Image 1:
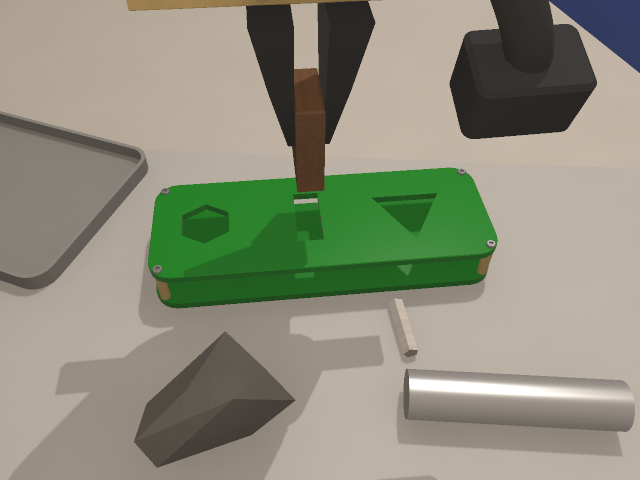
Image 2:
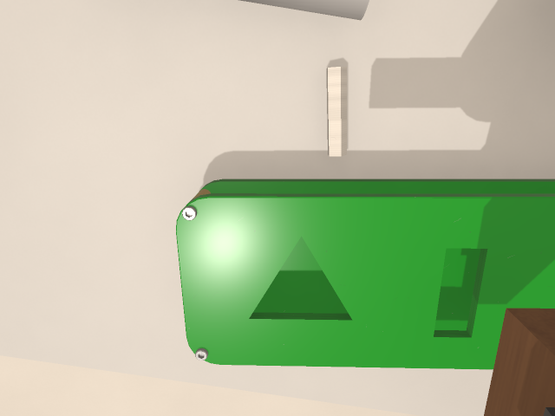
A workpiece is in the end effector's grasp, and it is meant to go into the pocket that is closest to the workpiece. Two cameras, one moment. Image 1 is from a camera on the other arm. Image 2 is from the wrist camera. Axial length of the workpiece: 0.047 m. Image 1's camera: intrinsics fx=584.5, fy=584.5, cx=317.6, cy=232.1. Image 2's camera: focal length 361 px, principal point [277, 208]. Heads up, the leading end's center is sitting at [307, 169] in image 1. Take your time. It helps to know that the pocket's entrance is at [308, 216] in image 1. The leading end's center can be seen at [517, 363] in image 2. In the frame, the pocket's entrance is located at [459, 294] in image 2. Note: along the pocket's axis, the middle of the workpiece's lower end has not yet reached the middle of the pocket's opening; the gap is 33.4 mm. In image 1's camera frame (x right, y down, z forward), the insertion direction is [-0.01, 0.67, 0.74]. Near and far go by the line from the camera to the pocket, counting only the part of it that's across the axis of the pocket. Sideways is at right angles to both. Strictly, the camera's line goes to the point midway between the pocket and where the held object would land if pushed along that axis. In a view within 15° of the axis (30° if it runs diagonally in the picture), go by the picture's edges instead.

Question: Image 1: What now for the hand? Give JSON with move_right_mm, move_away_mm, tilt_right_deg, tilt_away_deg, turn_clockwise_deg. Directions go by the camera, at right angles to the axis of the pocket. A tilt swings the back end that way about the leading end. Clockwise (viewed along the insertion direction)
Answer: {"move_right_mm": 0.1, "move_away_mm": -0.2, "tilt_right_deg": 0, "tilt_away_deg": 0, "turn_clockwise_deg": 0}
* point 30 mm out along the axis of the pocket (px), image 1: [307, 174]
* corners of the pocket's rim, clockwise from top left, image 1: [293, 194], [317, 192], [324, 239], [298, 241]
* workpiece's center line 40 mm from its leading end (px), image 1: [306, 101]
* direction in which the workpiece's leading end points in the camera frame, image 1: [0.00, 0.67, 0.74]
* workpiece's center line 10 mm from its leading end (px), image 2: [543, 394]
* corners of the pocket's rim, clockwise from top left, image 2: [446, 248], [487, 248], [471, 337], [433, 337]
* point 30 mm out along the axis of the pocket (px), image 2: [509, 354]
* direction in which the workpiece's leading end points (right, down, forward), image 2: [0.03, -0.30, 0.95]
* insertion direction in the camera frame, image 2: [0.03, -0.30, 0.95]
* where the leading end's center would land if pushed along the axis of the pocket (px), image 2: [459, 295]
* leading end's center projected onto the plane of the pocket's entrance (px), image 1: [307, 215]
